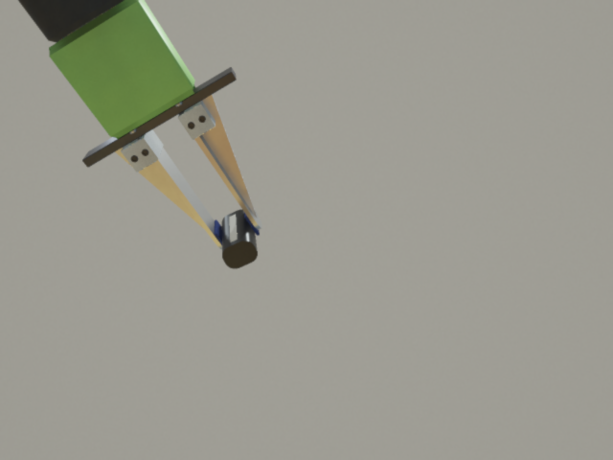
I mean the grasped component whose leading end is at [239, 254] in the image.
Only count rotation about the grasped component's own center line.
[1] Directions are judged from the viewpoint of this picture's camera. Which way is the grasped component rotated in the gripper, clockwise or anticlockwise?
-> Clockwise
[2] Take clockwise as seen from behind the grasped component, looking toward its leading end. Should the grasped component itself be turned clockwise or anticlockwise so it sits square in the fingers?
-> Clockwise
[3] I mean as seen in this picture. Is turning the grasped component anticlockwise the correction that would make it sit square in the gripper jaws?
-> Yes
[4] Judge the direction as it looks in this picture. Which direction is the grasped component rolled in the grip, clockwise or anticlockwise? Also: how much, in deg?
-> Clockwise, 5°
